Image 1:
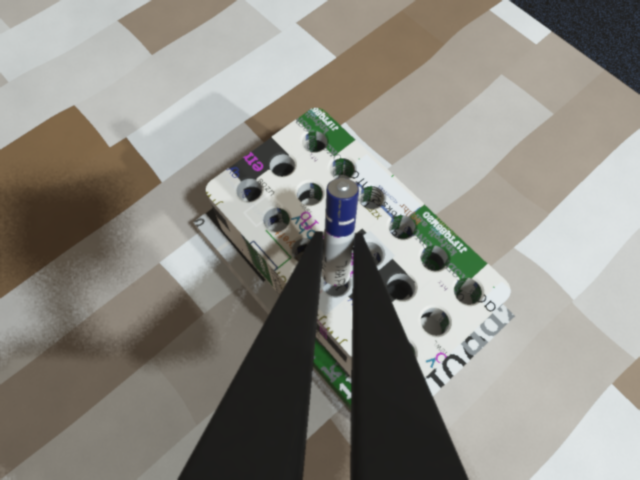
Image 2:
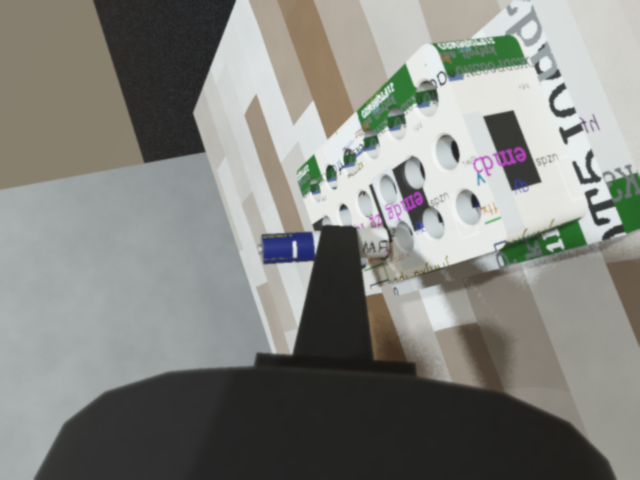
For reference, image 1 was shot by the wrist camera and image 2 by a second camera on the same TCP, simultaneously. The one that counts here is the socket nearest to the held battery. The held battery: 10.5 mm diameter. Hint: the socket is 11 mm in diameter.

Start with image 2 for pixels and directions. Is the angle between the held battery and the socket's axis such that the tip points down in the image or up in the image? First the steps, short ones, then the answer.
Tip at (384, 242)
30 mm back along its center line: (302, 246)
If it were straight, that would be at (312, 264)
The difference has a component of 20.2 px up in the image
At about 2.94 px/mm, that's 20.2 / 2.94 = 6.9 mm
Its tail end leans asin(6.9 / 30) = 13° that way, so its tip points down in the image
Final answer: Down
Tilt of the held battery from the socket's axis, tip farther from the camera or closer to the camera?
Closer
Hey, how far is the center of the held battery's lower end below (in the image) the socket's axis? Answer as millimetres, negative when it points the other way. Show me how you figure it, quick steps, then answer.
Tip at (384, 242), socket at (403, 236)
Gap along the axis ≈ 8.2 mm
Pushed straight in, it lands at (403, 236)
Its miss has a component of 0.1 px up in the image
Scale that way ≈ 2.74 px/mm
Offset = 0.1 / 2.74 = 0.0 mm
Final answer: 0.0
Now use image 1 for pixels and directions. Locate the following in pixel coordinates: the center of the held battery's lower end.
(335, 275)
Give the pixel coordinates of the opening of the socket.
(335, 282)
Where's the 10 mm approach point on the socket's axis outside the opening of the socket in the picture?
(335, 273)
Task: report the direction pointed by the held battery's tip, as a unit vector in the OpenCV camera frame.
[-0.03, 0.67, 0.74]
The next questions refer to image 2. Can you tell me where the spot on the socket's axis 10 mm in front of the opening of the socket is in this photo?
(380, 243)
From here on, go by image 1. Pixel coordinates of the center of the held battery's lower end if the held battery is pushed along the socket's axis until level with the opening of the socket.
(335, 282)
